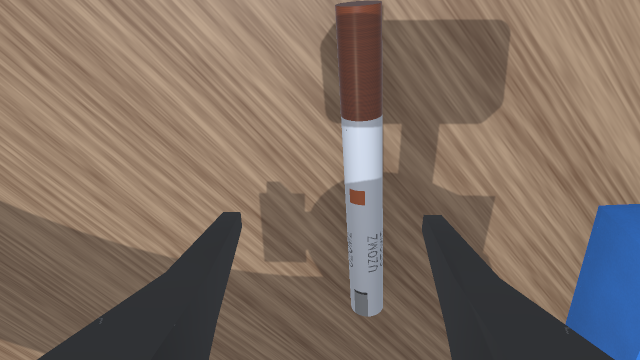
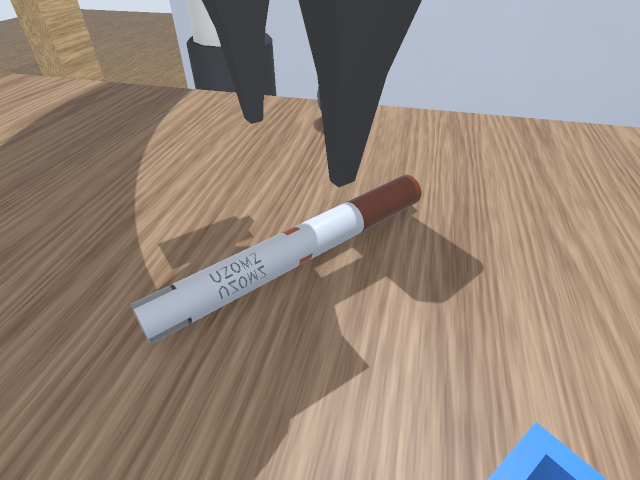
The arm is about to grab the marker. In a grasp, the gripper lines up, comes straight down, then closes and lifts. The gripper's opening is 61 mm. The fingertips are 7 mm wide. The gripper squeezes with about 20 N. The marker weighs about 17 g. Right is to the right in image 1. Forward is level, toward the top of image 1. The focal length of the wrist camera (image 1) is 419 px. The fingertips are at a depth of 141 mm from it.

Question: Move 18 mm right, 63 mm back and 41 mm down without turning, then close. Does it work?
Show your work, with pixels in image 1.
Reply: Open fingertips: (304, 281) and (428, 283)
Their height above the table: 6 mm
Way in: clear.
The fingers overlap it by 10 mm from their tips.
Width at the pads: 16 mm
Once gripped, the pads press on it head-on.
Weight: about 17 g
Center of mass: (363, 180), 58 mm horizontally from the middle of where it's gripped
The pads can hold that.
Answer: Yes.
